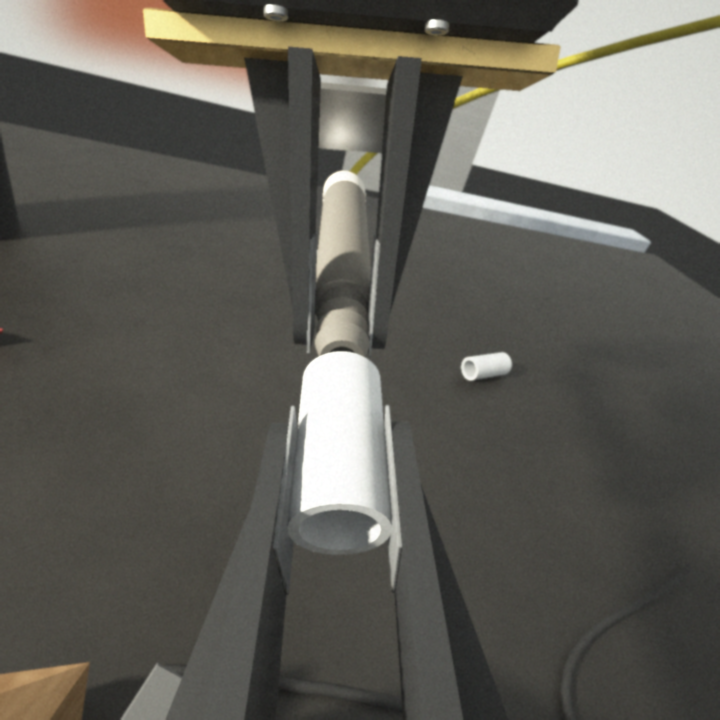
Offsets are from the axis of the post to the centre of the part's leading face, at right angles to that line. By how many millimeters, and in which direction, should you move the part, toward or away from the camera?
2.1 mm toward the camera
